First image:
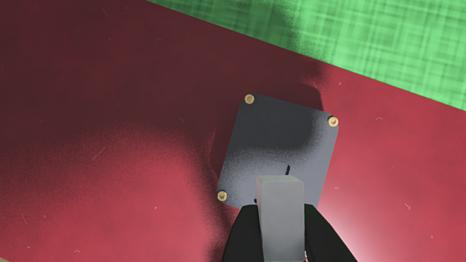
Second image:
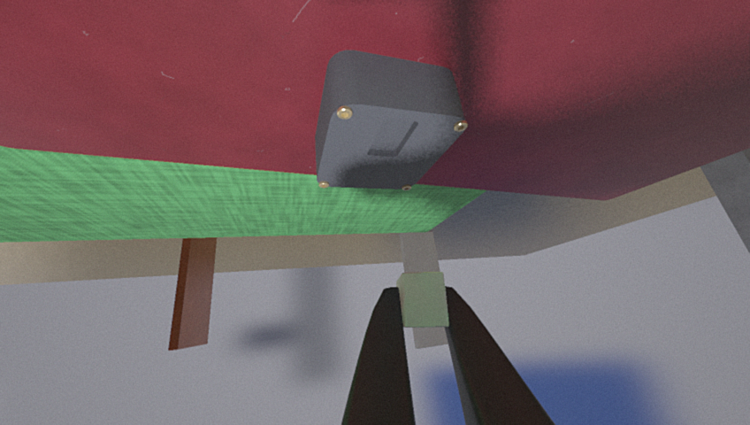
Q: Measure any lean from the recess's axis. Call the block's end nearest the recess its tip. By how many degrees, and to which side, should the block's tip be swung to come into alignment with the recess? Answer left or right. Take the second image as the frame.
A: 5 degrees, left

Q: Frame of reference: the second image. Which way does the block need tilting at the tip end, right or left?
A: Left

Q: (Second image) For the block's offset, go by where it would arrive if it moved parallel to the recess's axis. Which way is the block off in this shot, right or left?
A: It's off to the right.
